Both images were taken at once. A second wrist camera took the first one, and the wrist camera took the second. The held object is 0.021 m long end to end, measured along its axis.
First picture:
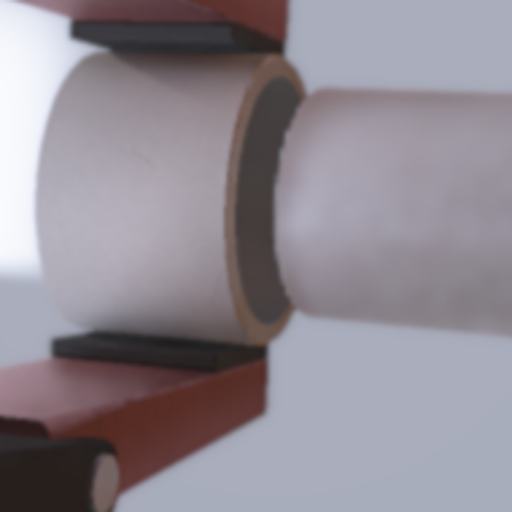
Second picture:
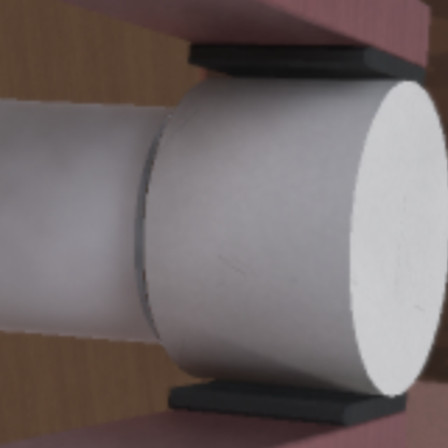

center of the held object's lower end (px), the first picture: (277, 200)
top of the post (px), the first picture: (317, 202)
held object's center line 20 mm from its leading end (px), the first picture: (110, 191)
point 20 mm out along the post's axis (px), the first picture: (156, 192)
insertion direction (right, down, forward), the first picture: [0.92, 0.05, -0.39]
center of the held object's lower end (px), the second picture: (213, 227)
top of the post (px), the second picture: (186, 226)
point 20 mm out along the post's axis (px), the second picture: (366, 238)
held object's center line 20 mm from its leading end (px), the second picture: (393, 237)
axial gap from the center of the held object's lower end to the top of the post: 3.9 mm
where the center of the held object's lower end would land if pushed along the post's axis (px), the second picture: (179, 225)
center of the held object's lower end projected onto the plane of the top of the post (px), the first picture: (310, 202)
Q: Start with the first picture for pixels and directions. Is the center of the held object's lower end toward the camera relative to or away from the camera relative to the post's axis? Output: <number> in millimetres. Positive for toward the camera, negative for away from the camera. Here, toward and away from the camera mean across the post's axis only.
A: 2.2
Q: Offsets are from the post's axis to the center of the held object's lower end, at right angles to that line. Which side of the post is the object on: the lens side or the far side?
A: the lens side
